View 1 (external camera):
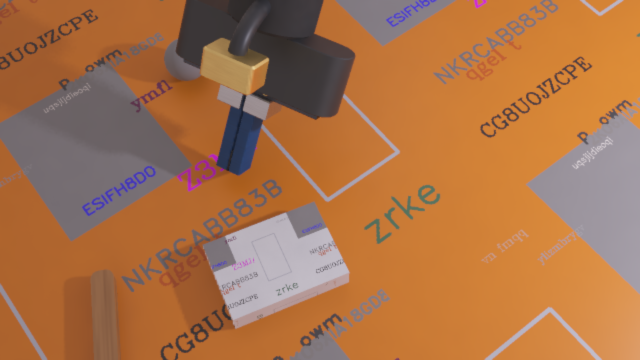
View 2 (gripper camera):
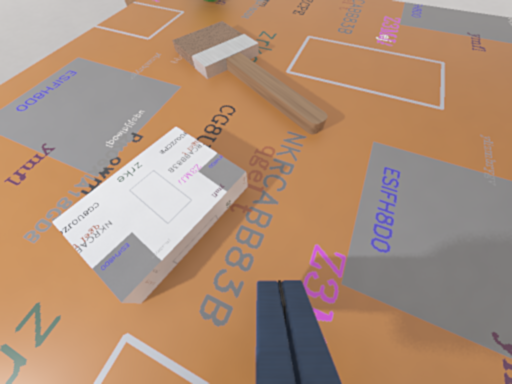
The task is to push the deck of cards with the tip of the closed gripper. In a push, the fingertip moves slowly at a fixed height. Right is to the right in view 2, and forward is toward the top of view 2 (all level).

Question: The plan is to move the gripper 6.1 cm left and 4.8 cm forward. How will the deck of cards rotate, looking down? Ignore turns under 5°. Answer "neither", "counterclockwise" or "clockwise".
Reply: neither
